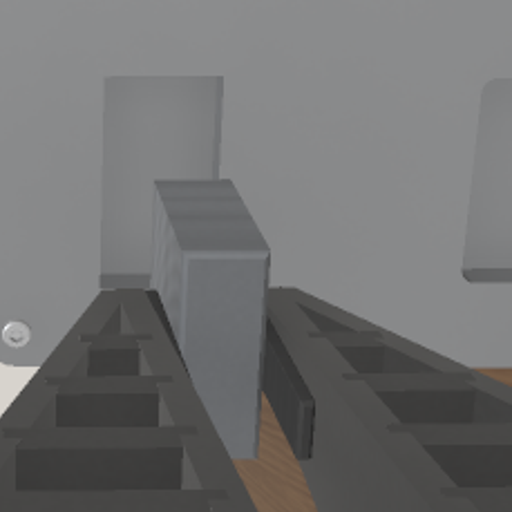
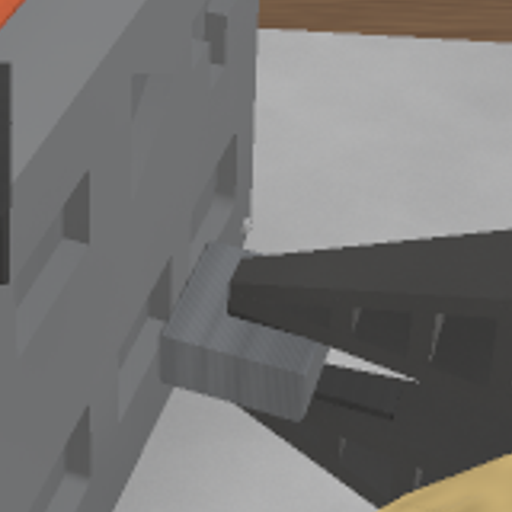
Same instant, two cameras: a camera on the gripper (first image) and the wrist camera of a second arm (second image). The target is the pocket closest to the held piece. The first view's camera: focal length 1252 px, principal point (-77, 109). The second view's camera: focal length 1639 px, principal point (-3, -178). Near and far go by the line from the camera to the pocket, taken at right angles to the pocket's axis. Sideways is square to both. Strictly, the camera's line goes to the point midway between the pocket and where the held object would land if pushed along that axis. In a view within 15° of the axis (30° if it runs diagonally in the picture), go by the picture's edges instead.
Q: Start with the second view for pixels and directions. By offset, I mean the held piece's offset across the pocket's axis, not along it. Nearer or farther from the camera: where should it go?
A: farther
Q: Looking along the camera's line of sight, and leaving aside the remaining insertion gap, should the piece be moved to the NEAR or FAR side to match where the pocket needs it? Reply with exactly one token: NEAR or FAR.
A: FAR
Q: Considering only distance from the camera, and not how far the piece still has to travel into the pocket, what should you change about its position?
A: Move it farther from the camera
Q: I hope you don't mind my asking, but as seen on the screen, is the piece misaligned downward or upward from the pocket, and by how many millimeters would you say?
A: Downward, 2.0 mm
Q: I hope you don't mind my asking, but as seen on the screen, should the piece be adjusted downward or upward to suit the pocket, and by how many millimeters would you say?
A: Upward, 2.0 mm
